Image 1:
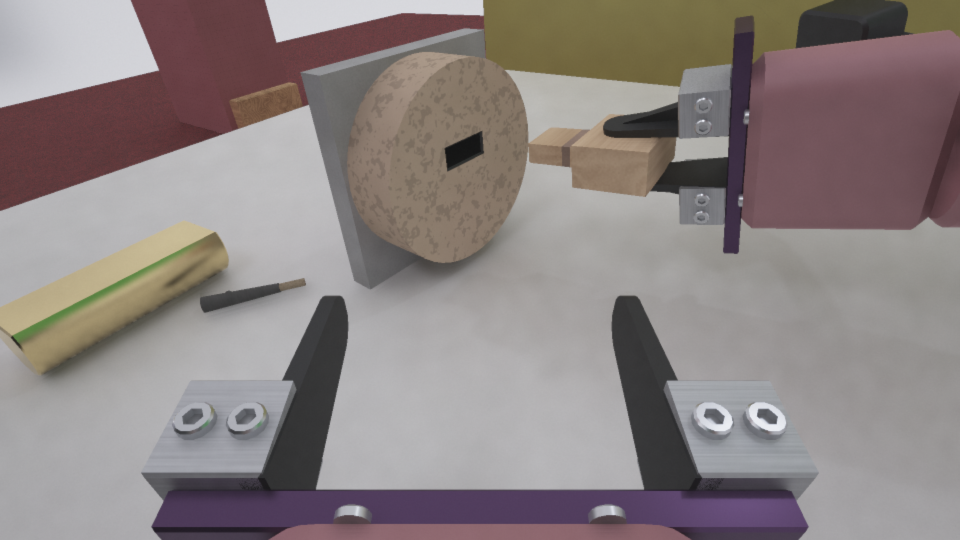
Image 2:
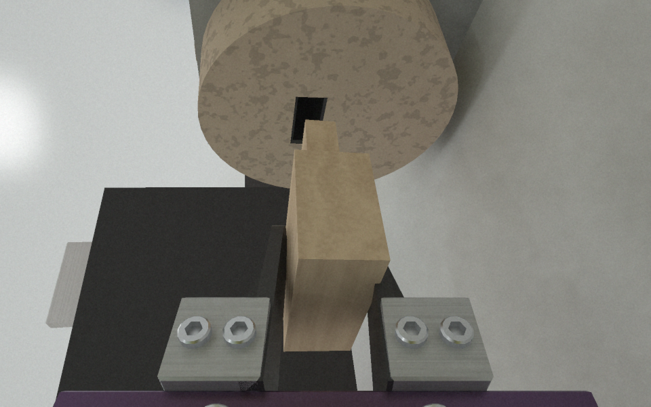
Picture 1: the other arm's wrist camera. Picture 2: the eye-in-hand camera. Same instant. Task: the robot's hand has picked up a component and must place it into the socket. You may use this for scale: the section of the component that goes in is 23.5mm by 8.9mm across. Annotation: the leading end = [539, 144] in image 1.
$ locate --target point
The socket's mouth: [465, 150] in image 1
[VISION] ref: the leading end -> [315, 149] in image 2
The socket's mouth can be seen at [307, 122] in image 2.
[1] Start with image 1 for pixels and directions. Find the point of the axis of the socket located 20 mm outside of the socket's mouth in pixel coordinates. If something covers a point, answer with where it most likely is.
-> [497, 159]
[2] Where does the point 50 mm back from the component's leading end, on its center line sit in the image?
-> [649, 154]
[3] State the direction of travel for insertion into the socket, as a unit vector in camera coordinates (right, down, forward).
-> [-0.76, -0.32, 0.57]
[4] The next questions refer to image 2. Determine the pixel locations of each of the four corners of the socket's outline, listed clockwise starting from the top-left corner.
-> [298, 98], [324, 99], [316, 142], [292, 142]
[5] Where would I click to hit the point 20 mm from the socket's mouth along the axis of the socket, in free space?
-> [312, 164]
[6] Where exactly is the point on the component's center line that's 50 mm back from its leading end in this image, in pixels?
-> [327, 291]
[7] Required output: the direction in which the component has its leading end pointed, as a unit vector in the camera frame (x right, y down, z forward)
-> [-0.07, -0.76, 0.65]
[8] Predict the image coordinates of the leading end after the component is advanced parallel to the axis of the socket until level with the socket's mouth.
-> [308, 83]
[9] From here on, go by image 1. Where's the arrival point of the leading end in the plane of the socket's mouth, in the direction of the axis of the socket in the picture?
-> [491, 133]
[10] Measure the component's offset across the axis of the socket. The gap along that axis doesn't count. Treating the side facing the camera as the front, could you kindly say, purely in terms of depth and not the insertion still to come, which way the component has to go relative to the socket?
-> Toward the front
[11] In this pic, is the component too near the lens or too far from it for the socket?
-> Too far
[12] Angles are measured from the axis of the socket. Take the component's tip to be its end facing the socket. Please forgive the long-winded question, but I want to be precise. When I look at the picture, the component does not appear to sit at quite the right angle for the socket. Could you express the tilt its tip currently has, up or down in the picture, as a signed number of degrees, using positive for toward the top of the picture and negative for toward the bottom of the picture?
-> -7°
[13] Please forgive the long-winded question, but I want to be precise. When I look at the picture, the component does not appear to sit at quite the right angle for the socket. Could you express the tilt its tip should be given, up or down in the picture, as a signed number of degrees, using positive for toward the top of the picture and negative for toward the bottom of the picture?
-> +7°
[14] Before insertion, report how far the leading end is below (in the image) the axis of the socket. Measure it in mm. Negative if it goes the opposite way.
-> -10.6
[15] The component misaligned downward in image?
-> No
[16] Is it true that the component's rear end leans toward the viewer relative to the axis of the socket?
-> No
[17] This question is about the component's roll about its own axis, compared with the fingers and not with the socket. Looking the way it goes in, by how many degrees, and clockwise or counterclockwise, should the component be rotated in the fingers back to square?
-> It should be rotated 8° counterclockwise back to square.
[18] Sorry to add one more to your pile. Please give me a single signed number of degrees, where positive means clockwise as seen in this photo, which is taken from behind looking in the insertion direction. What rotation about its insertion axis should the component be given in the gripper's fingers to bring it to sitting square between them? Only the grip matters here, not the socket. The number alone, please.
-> -8
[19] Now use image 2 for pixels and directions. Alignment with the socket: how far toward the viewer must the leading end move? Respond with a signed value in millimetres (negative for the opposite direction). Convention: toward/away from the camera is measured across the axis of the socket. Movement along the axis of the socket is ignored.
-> -19.8
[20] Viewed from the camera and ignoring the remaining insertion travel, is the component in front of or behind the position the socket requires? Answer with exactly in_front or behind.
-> in_front
